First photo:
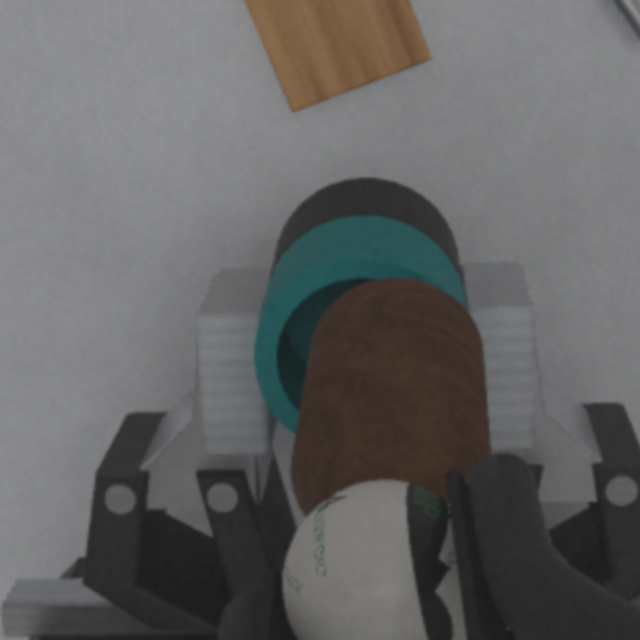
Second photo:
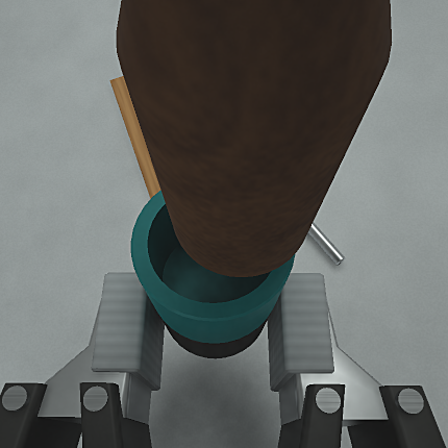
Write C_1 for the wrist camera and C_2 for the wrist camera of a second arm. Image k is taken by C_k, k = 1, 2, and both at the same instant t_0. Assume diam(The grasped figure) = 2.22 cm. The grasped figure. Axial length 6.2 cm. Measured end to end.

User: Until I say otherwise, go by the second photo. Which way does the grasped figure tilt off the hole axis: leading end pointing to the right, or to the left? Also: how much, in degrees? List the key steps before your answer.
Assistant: Leading end at [240, 213]
30 mm back along its center line: [251, 32]
If it were straight, that would be at [261, 17]
The difference has a component of 9.5 px to the left
At about 12.13 px/mm, that's 9.5 / 12.13 = 0.8 mm
Its tail end leans asin(0.8 / 30) = 2° that way, so its leading end points to the right
Final answer: 2° right
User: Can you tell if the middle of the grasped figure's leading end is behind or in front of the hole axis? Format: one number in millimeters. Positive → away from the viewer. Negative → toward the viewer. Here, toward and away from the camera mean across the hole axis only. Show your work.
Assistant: The second photo: leading end at [240, 213], hole at [213, 240]
The first photo: leading end at [396, 356], hole at [362, 359]
Let g be the gap along the axis, d the offset away from the second photo's camera, and s the offset to the right in the second photo
s ≈ 4.4 mm
In the second photo it looks 4.2 mm out along the axis: 0.46 g + 0.88 d - 0.07 s = 4.2
In the first photo it looks -0.6 mm out along the axis: 0.37 g - 0.93 d - 0.04 s = -0.6
Solving: g = 5.1 mm, d = 2.5 mm
Final answer: 2.5
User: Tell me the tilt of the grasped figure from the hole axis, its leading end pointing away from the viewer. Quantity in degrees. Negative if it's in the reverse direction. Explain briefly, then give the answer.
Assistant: If it were straight, the grasped figure would be seen about 32° from end-on
It's seen about 29° from end-on
Its tail end leans 32 - 29 = 3° toward the viewer, so its leading end points away from the viewer
Final answer: 3
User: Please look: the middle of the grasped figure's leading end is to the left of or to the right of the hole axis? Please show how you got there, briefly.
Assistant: Leading end at [240, 213], hole at [213, 240]
Gap along the axis ≈ 5.0 mm
Pushed straight in, it lands at [239, 228]
Its miss has a component of 25.4 px to the right
Scale that way ≈ 5.73 px/mm
Offset = 25.4 / 5.73 = 4.4 mm
Final answer: Right
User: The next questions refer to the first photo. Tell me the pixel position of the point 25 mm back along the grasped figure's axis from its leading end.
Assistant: [392, 450]
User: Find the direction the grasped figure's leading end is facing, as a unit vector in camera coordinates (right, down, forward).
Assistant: [0.05, -0.39, 0.92]
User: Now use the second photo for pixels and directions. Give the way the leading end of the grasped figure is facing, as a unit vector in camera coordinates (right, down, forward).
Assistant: [0.03, 0.26, 0.97]
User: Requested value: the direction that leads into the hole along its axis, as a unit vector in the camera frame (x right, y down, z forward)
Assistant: [0.00, 0.31, 0.95]
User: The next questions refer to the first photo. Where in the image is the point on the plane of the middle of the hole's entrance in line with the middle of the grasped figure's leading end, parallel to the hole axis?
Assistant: [396, 342]
